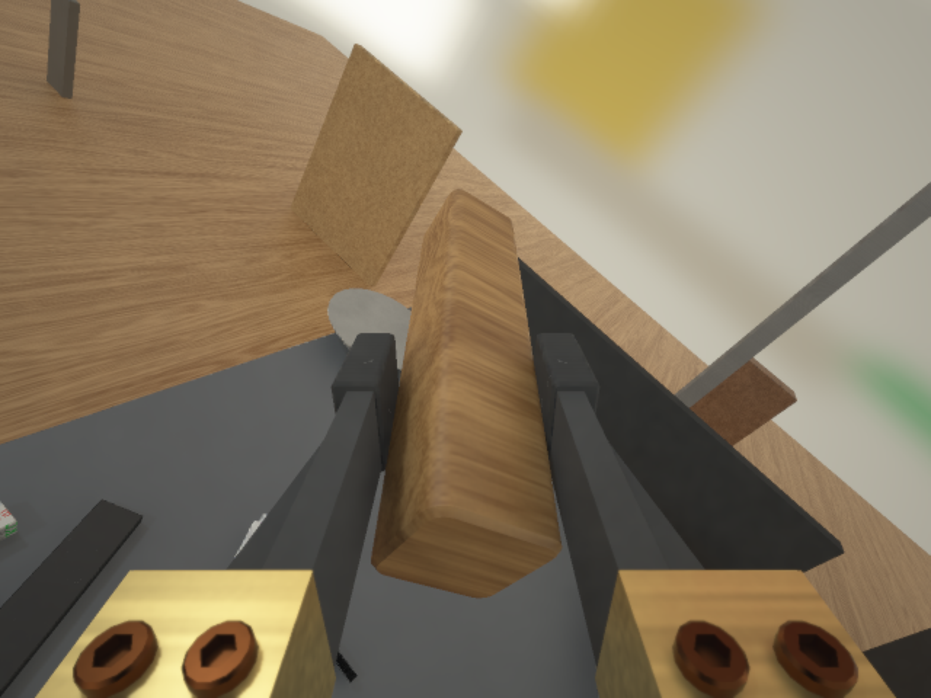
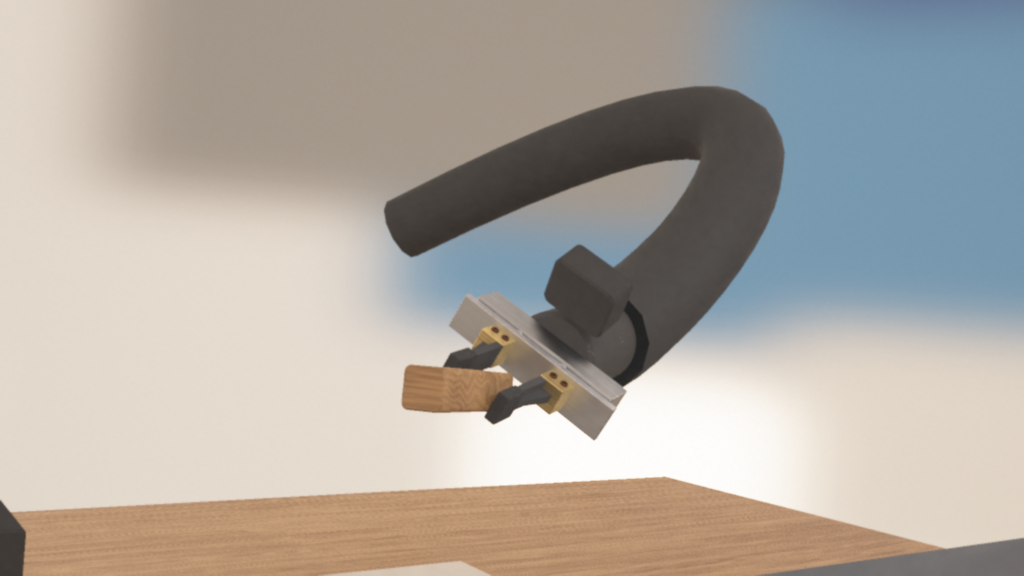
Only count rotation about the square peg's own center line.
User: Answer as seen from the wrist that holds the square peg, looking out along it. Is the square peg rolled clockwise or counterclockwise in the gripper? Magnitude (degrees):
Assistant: Clockwise, 32°

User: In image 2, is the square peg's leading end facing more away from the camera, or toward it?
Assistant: Toward

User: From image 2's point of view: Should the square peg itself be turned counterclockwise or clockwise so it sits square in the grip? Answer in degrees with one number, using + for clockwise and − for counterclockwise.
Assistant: +32

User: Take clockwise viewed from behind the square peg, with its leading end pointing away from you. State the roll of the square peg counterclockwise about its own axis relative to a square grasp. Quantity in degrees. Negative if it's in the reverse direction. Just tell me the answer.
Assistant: -32

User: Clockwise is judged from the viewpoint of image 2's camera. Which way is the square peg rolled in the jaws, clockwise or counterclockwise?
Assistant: Counterclockwise
